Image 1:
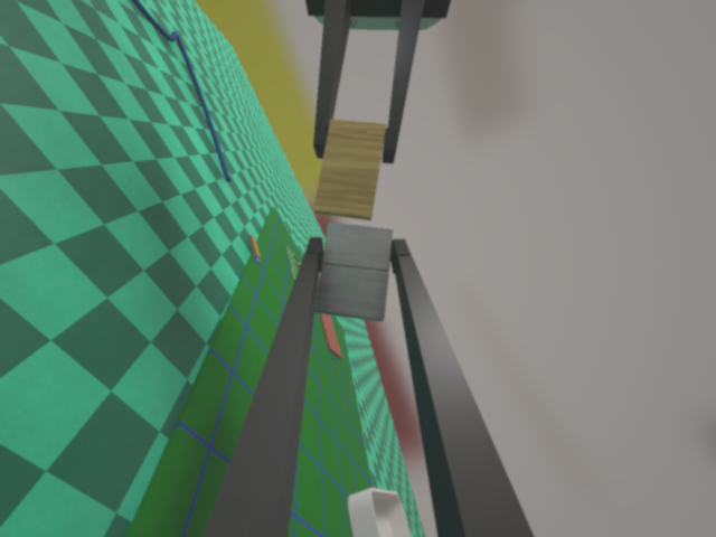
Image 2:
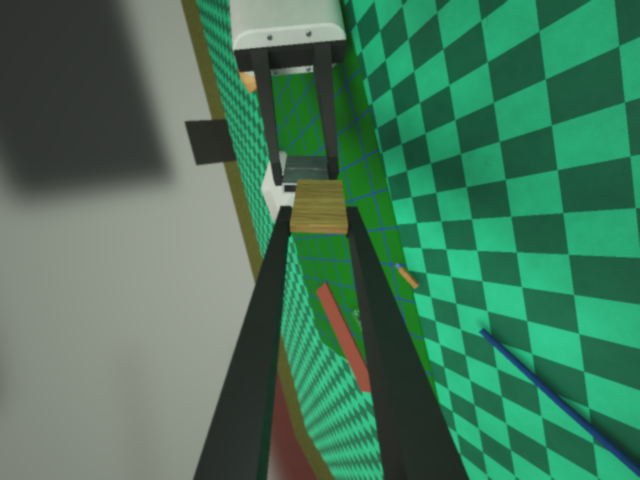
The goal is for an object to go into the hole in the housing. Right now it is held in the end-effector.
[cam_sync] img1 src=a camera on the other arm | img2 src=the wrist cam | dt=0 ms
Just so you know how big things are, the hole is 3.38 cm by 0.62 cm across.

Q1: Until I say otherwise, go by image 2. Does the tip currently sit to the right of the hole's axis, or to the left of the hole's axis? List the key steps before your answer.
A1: Tip at [319, 183], hole at [305, 189]
Gap along the axis ≈ 3.7 mm
Pushed straight in, it lands at [319, 180]
Its miss has a component of 13.8 px to the right
Scale that way ≈ 1.27 px/mm
Offset = 13.8 / 1.27 = 10.9 mm
Answer: Right
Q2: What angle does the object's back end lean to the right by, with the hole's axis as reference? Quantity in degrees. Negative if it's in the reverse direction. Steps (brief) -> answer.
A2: Tip at [319, 183]
50 mm back along its center line: [318, 221]
If it were straight, that would be at [321, 225]
The difference has a component of 2.9 px to the left
At about 1.65 px/mm, that's 2.9 / 1.65 = 1.8 mm
Its back end leans asin(1.8 / 50) = 2° that way, so its tip points to the right
Answer: -2
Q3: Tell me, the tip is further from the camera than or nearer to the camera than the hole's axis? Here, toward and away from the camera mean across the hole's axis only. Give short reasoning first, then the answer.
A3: Image 2: tip at [319, 183], hole at [305, 189]
Image 1: tip at [342, 215], hole at [360, 228]
Let g be the gap along the axis, d the offset away from image 2's camera, and s the offset to the right in image 2
s ≈ 10.9 mm
In image 2 it looks -4.8 mm out along the axis: 0.52 g + 0.85 d - 0.05 s = -4.8
In image 1 it looks 5.9 mm out along the axis: 0.94 g - 0.35 d - 0.01 s = 5.9
Solving: g = 3.7 mm, d = -7.3 mm
Answer: Nearer
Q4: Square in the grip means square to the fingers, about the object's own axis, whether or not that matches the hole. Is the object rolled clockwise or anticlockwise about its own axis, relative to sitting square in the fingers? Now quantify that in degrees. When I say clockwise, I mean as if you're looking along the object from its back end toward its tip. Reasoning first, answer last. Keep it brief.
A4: Across its tip, its midline runs from [297, 182] to [341, 183]
Square in the fingers, that would run from [297, 182] to [341, 183]
So it's rolled about 0°
Answer: 0 deg
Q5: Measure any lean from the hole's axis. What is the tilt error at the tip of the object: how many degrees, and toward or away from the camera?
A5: 4° away from the camera
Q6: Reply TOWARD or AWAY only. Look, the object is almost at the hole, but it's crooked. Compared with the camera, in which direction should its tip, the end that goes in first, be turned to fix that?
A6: TOWARD
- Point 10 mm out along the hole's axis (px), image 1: [362, 212]
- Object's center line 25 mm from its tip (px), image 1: [349, 175]
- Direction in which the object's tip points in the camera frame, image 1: [-0.17, 0.97, -0.16]
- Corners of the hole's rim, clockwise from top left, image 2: [284, 185], [327, 186], [326, 193], [284, 192]
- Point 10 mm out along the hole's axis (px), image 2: [305, 196]
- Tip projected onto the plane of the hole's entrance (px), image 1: [341, 221]
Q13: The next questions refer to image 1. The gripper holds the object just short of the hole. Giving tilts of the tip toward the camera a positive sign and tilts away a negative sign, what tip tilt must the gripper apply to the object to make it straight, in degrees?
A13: +4°
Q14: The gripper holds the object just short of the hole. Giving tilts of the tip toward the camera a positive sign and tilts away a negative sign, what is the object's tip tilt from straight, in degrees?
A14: -4°
